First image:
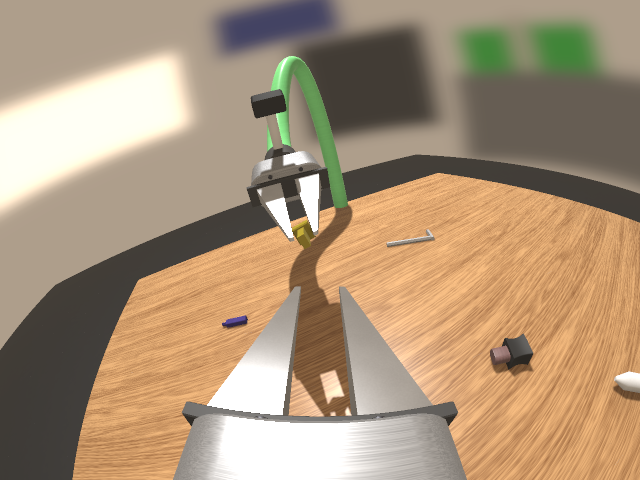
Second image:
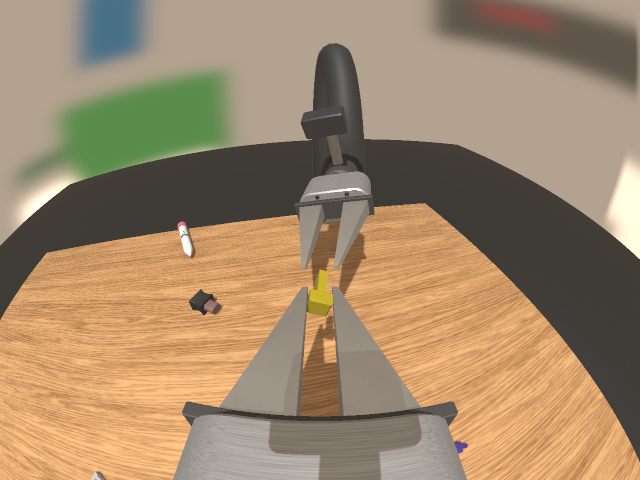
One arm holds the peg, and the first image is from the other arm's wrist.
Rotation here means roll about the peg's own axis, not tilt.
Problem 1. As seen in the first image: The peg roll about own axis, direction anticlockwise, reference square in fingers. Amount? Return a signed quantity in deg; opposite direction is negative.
16.1

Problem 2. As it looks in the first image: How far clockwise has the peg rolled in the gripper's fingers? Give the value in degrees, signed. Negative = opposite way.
-16.1
